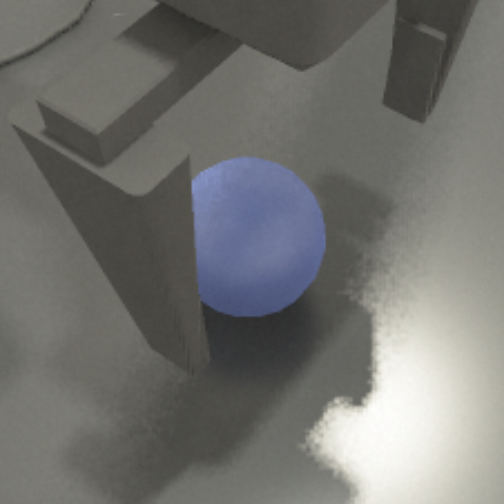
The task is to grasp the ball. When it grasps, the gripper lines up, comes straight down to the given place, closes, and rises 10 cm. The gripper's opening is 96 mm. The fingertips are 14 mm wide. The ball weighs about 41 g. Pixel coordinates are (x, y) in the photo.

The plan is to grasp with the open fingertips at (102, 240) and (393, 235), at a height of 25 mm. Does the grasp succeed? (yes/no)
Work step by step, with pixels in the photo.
Way in: clear.
The fingers overlap it by 26 mm from their tips.
Width at the pads: 50 mm
Once gripped, the pads press on it head-on.
Weight: about 41 g
Center of mass: (247, 239), 1 mm horizontally from the middle of where it's gripped
The pads can hold that.
Answer: yes
